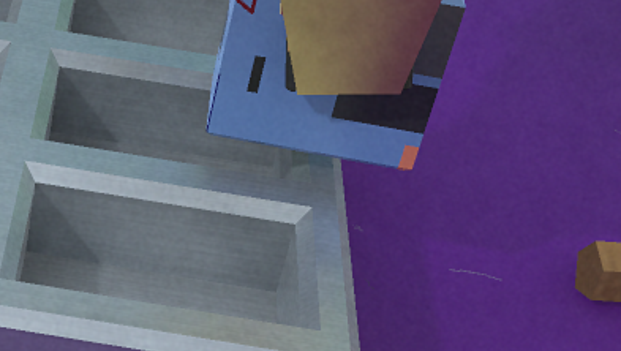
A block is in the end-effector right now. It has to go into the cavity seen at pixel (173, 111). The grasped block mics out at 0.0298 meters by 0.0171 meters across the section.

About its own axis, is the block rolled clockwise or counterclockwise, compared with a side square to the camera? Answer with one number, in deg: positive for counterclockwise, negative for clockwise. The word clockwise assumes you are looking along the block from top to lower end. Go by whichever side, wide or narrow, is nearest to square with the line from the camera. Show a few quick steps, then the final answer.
Across its lower end, its midline runs from [214, 109] to [401, 143]
Square to the camera, that would run from [215, 103] to [401, 149]
So it's rolled about 7° counterclockwise
=> 7

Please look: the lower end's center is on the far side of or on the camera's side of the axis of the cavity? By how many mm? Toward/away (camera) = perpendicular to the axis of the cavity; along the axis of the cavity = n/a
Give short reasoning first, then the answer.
Lower end at [307, 126], cavity at [173, 111]
Gap along the axis ≈ 3.9 mm
Pushed straight in, it lands at [301, 148]
Its miss has a component of 8.4 px towards the camera
Scale that way ≈ 3.29 px/mm
Offset = 8.4 / 3.29 = 2.6 mm
=> camera's side, 2.6 mm

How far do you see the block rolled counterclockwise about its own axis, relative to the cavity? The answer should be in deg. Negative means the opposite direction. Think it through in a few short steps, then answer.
Across its lower end, its midline runs from [214, 109] to [401, 143]
Matched to the cavity, that would run from [213, 111] to [401, 141]
So it's rolled about 2° clockwise
=> -2
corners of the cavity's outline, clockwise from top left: [61, 55], [291, 92], [296, 173], [44, 133]
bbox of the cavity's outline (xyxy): [44, 55, 296, 173]
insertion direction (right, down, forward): [-0.11, 0.77, 0.62]
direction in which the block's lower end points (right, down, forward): [-0.11, 0.77, 0.62]
